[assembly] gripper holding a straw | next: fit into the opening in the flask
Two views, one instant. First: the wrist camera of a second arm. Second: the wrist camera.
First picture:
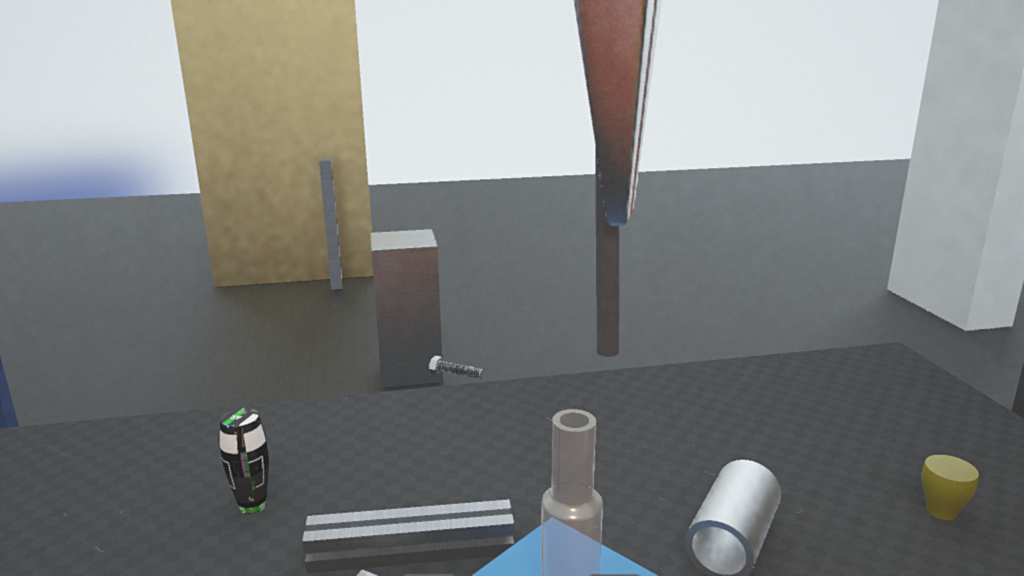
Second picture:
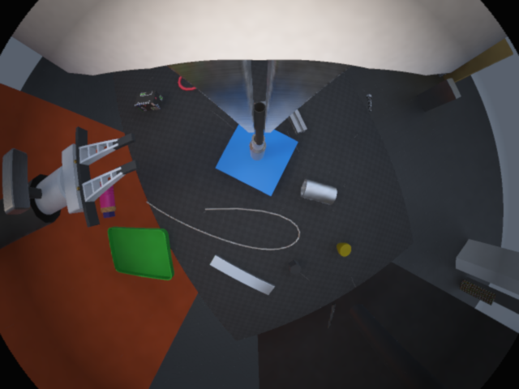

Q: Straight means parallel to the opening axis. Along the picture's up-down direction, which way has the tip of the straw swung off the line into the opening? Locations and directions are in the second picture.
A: Downward
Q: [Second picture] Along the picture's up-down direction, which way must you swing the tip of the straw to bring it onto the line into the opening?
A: Upward
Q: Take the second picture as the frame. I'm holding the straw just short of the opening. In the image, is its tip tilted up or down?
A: Down
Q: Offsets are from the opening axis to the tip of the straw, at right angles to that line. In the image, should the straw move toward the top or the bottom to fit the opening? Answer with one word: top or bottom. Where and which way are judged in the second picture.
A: top
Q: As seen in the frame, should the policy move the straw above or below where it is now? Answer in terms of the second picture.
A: Above
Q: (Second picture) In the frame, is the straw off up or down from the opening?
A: down
